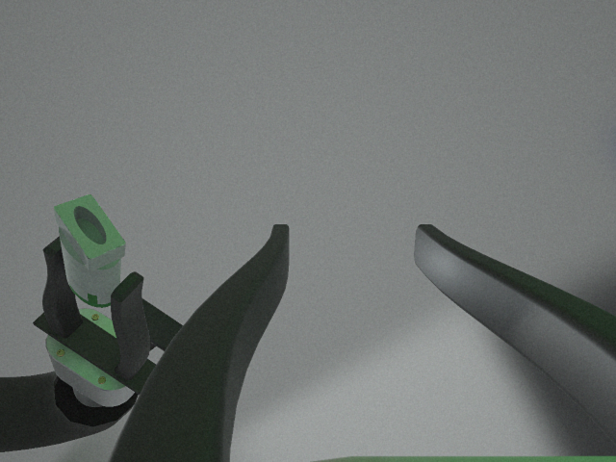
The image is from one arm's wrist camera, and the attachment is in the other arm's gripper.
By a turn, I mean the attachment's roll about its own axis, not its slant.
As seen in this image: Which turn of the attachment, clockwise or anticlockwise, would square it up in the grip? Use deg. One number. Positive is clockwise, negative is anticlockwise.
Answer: -20
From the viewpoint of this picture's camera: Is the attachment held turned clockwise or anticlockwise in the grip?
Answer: clockwise
